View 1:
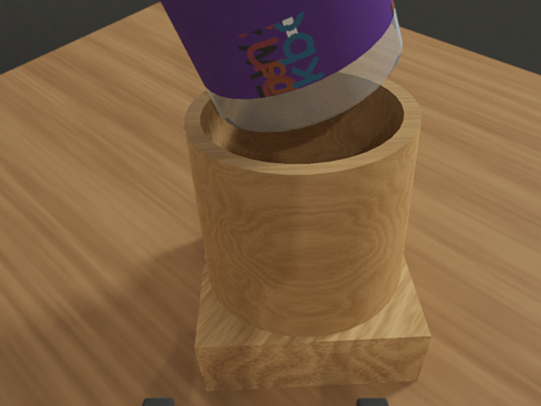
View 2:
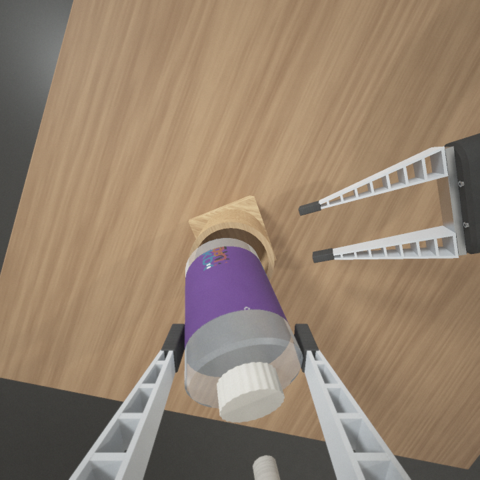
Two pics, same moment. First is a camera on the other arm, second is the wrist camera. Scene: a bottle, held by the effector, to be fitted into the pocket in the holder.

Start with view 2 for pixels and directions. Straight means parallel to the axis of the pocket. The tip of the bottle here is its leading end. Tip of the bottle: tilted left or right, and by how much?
Left by 13°
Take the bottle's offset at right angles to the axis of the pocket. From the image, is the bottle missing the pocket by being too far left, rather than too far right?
Yes
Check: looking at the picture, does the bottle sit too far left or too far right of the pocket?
Too far left
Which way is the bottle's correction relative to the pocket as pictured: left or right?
Right
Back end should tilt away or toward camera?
toward
